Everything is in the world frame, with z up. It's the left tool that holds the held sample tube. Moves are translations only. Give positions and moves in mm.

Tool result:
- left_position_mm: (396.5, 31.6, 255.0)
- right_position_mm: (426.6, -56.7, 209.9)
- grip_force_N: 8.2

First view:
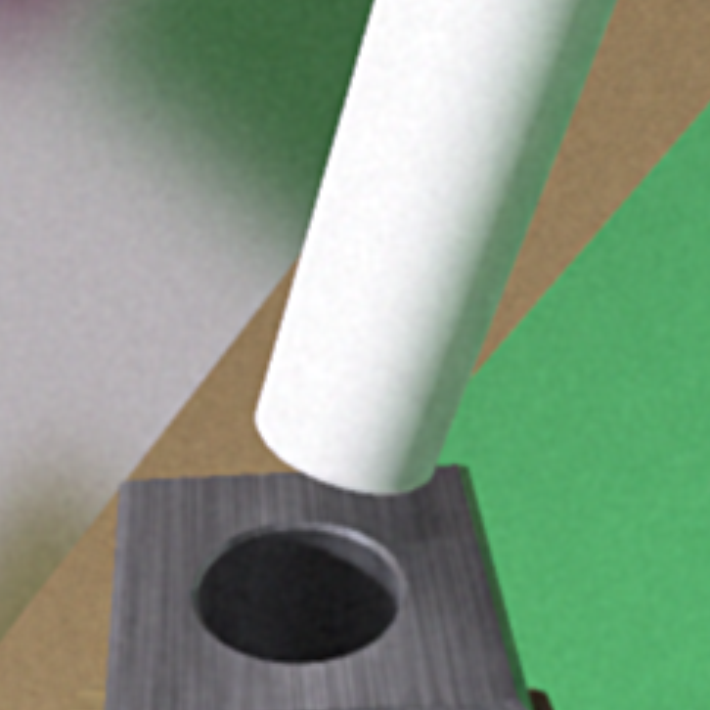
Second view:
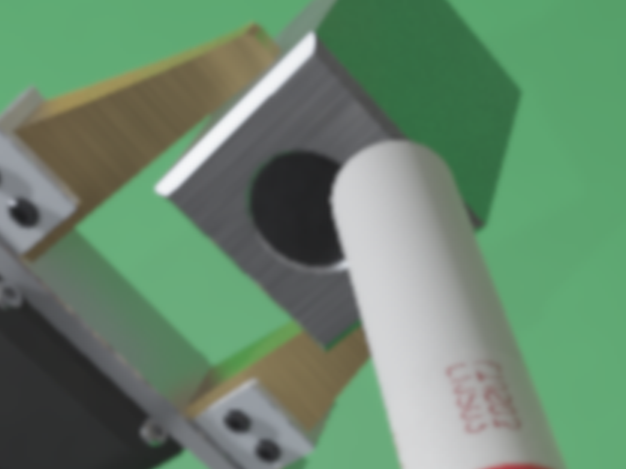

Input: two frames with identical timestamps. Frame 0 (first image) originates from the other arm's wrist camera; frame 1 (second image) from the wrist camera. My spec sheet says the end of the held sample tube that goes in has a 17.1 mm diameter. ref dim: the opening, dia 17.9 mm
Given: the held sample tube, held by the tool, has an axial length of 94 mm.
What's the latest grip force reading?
8.2 N

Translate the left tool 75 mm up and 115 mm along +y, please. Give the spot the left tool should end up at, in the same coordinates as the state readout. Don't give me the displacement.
(396.5, 146.6, 330.0)
